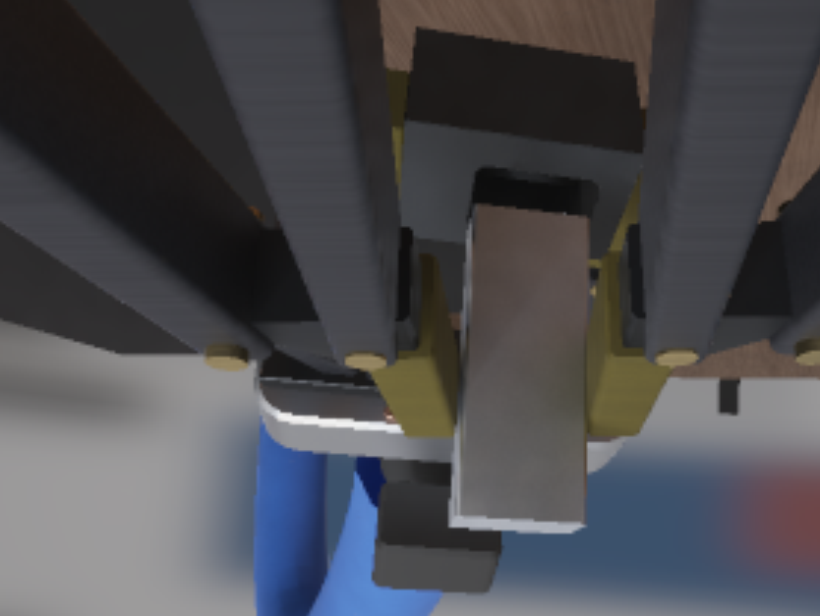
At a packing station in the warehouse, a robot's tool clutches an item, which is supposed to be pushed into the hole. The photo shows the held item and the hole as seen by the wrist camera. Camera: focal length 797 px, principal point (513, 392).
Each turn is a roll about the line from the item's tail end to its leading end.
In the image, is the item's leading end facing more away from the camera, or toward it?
Away
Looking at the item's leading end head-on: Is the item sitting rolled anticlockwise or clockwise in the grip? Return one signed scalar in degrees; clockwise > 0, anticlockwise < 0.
-10
